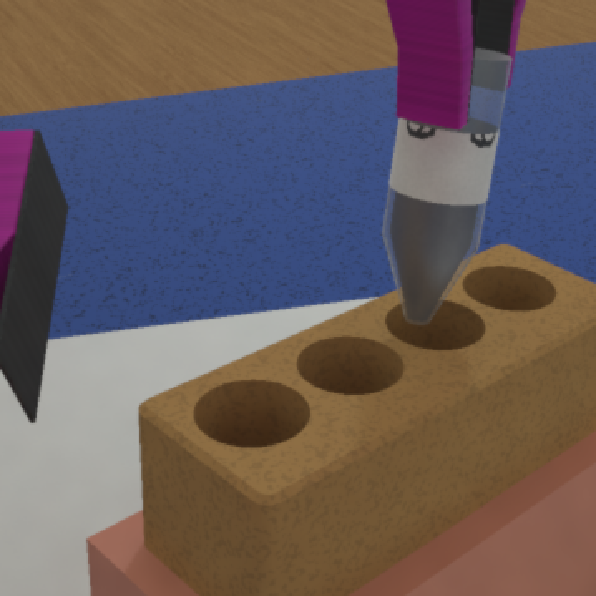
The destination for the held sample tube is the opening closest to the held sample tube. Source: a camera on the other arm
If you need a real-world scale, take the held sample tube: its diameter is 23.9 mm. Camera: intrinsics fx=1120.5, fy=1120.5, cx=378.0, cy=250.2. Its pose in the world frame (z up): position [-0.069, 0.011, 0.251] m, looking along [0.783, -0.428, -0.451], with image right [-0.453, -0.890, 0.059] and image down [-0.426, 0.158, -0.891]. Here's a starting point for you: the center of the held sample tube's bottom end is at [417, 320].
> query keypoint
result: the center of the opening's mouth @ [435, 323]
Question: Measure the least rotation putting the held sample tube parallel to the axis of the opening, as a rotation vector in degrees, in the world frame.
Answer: [-9, -6, 0]
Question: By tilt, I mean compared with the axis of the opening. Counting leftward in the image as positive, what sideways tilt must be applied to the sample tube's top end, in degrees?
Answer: 4.0°
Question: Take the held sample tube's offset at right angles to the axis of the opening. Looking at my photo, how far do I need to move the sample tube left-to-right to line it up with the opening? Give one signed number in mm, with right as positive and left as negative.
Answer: +4.7 mm
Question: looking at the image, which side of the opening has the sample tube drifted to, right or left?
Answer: left
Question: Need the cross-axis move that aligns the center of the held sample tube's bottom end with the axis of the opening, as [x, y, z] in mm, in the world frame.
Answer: [1.1, -6.2, 0.0]
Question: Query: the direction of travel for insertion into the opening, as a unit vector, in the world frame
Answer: [0.00, 0.00, -1.00]
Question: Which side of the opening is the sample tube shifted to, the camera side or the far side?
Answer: The camera side, 4.2 mm.
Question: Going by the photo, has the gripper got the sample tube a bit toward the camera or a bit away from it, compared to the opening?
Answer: A bit toward the camera, 4.2 mm.
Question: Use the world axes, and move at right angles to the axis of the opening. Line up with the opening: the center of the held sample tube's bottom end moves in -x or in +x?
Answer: +x
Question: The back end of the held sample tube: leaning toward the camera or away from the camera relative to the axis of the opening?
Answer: Away
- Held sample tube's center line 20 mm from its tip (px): [429, 245]
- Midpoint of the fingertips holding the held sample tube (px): [456, 100]
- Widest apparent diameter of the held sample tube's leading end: 24 px
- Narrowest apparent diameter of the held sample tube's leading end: 8 px
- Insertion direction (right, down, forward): [-0.06, 0.89, 0.45]
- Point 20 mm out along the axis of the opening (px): [442, 253]
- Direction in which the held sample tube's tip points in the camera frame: [-0.14, 0.94, 0.30]
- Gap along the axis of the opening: 0.0028 m
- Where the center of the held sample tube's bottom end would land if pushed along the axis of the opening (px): [416, 330]
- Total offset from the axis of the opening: 0.0063 m
